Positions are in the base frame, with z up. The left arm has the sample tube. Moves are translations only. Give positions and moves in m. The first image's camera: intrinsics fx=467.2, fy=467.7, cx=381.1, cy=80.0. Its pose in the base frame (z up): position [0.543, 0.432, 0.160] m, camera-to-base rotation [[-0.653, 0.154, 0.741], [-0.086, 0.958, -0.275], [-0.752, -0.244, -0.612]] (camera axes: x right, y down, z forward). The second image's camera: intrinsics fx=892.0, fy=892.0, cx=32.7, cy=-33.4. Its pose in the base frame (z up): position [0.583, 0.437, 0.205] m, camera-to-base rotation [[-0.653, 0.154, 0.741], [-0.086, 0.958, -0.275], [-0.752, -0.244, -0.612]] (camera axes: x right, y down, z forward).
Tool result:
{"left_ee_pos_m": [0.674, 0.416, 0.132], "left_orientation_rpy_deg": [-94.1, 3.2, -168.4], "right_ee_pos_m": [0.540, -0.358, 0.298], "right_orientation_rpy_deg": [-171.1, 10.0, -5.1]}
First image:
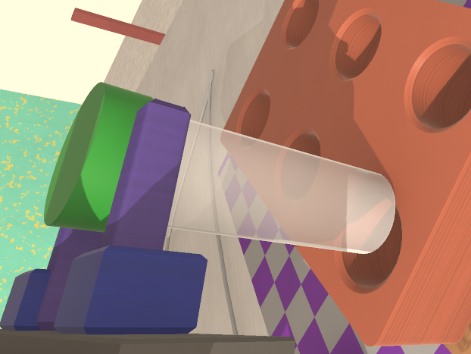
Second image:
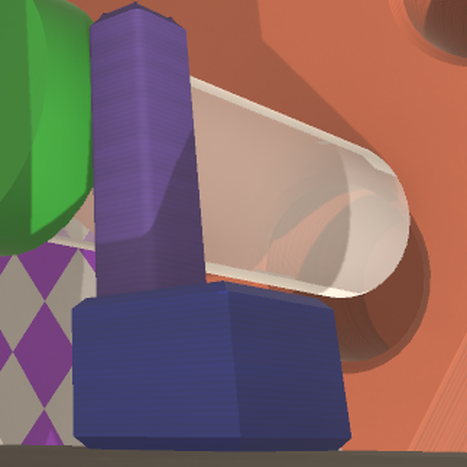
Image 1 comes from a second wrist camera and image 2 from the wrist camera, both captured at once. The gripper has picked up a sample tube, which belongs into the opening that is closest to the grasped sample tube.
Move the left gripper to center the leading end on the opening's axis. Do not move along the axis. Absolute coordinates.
[0.675, 0.425, 0.133]
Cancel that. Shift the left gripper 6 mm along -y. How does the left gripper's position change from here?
[0.000, -0.006, 0.000]
